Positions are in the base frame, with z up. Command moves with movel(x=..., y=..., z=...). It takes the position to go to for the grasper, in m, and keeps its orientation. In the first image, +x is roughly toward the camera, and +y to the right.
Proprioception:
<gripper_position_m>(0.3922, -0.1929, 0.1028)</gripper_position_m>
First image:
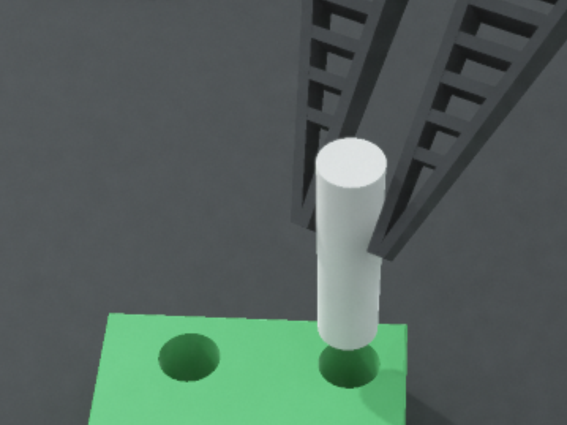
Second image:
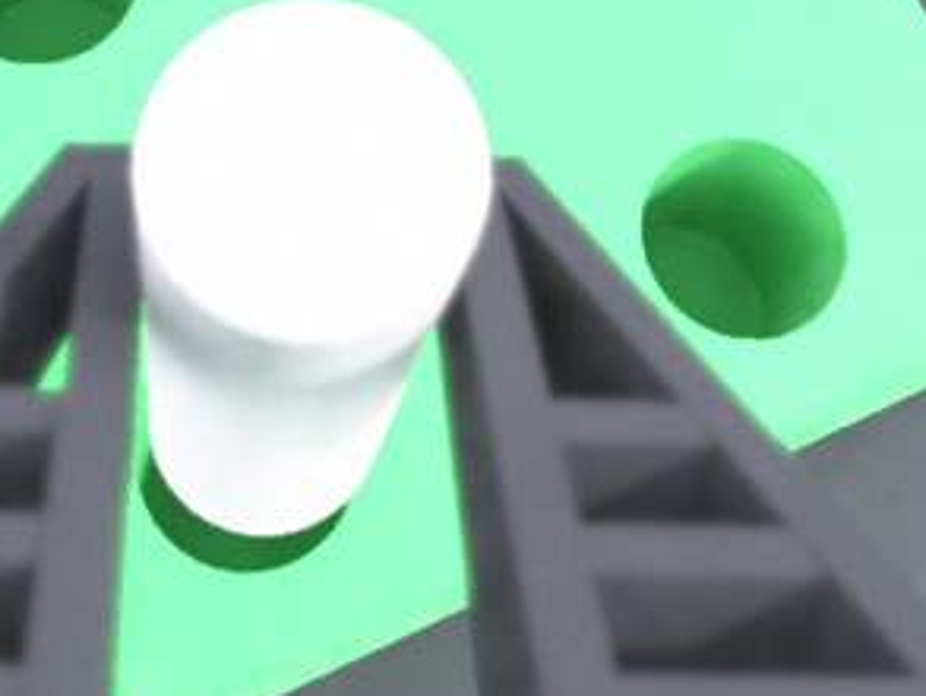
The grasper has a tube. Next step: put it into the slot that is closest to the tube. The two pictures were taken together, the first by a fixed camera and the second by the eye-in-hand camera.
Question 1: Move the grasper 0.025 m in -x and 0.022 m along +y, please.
movel(x=0.3672, y=-0.1709, z=0.1028)
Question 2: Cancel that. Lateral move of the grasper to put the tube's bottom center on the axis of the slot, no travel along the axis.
movel(x=0.3924, y=-0.1924, z=0.1028)
